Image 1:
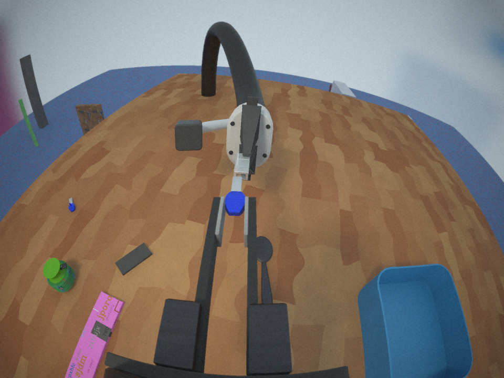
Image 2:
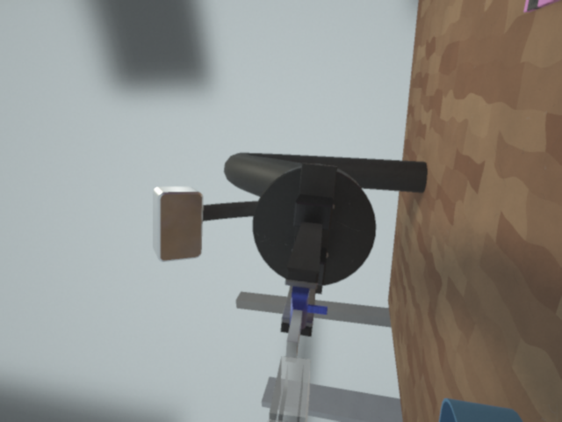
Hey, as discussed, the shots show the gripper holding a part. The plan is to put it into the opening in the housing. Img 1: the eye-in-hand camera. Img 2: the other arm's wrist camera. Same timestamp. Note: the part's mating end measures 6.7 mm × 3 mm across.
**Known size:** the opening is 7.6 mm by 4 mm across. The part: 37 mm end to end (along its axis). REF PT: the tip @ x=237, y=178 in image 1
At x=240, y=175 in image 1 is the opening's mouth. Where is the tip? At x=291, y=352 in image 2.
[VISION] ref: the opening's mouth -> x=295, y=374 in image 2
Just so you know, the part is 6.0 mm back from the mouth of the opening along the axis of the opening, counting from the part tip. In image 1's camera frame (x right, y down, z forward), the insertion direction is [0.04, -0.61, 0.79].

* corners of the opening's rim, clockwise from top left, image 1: x=236, y=173, x=246, y=174, x=245, y=178, x=235, y=177
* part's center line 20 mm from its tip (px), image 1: x=235, y=195
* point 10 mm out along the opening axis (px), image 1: x=239, y=183
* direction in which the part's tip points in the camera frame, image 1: [0.00, -0.61, 0.79]
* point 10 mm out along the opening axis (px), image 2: x=298, y=350
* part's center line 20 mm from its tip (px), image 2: x=297, y=315
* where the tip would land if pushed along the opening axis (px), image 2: x=288, y=367
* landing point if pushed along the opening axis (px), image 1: x=238, y=173
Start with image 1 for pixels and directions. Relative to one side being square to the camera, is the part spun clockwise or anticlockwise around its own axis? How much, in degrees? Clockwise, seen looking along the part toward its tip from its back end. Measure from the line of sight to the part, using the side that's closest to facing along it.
Can't tell exactly from this view: probably between 2° clockwise and 31° anticlockwise. I'd look again from closer, or from another side.
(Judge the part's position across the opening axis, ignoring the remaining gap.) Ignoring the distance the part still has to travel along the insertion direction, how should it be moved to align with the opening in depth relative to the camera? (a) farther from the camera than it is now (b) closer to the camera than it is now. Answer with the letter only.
a
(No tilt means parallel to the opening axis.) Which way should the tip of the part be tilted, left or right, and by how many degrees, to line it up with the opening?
Right, 2 degrees
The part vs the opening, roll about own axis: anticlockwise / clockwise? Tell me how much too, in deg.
3° anticlockwise
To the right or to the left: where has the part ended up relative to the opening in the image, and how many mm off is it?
To the left, 2.3 mm
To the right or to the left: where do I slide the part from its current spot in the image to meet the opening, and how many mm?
To the right, 2.3 mm
